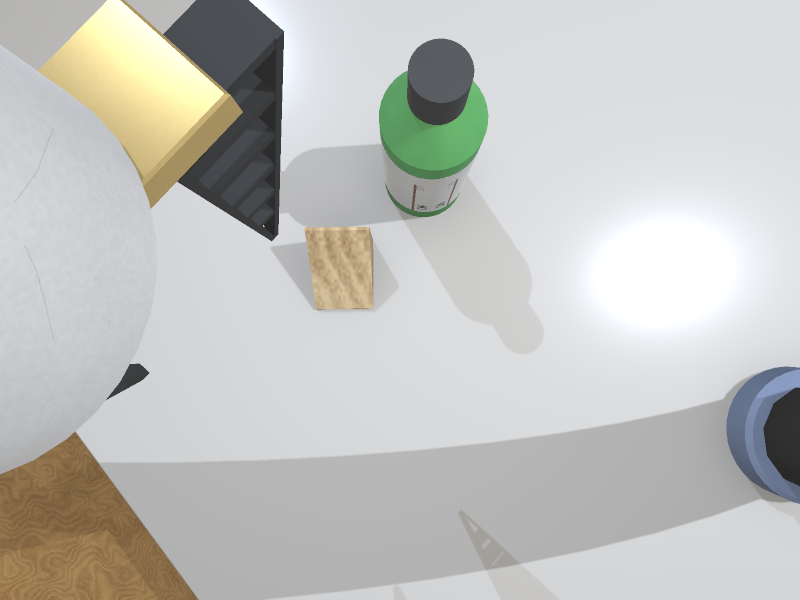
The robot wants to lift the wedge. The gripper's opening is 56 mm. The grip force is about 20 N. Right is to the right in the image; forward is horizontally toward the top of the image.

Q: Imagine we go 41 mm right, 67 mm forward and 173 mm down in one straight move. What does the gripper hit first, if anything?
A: The bottle
